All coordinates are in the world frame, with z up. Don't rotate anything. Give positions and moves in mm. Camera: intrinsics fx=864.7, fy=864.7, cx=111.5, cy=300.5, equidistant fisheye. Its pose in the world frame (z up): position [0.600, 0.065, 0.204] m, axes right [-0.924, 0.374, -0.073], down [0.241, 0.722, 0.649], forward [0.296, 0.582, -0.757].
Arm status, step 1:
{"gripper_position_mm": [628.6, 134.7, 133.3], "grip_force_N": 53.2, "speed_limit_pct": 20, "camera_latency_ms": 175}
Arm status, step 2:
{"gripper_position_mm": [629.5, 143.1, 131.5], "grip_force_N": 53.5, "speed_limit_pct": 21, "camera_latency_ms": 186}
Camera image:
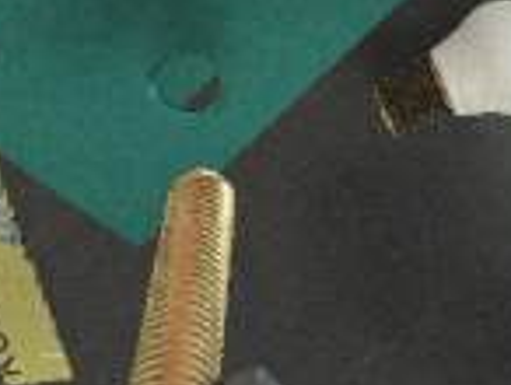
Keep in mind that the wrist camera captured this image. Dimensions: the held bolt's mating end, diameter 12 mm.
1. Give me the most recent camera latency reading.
186 ms
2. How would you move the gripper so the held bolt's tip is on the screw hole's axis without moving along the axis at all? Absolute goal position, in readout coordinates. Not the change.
[628.6, 132.9, 131.5]
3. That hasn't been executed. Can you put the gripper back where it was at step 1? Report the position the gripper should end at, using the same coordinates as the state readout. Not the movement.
[628.6, 134.7, 133.3]
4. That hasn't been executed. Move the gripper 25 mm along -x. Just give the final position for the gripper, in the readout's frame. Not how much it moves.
[604.5, 143.1, 131.5]
